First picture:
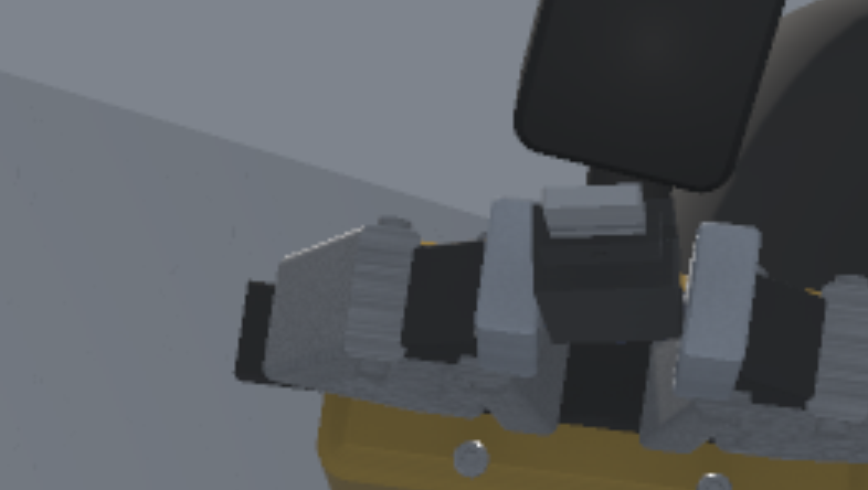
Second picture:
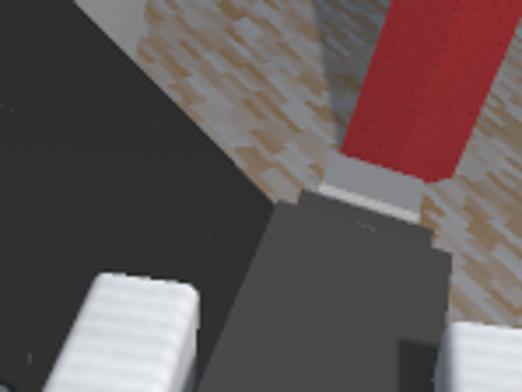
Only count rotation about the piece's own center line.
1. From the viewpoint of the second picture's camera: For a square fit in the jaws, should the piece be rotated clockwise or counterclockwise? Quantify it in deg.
counterclockwise, 8.6 deg

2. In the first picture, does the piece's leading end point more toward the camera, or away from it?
toward

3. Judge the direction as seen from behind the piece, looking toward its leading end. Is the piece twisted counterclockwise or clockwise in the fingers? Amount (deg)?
clockwise, 8.6 deg

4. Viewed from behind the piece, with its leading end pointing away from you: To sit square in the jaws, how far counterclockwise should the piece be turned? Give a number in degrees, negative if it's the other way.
8.6

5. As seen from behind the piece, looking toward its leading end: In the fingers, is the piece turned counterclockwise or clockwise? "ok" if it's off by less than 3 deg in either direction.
clockwise
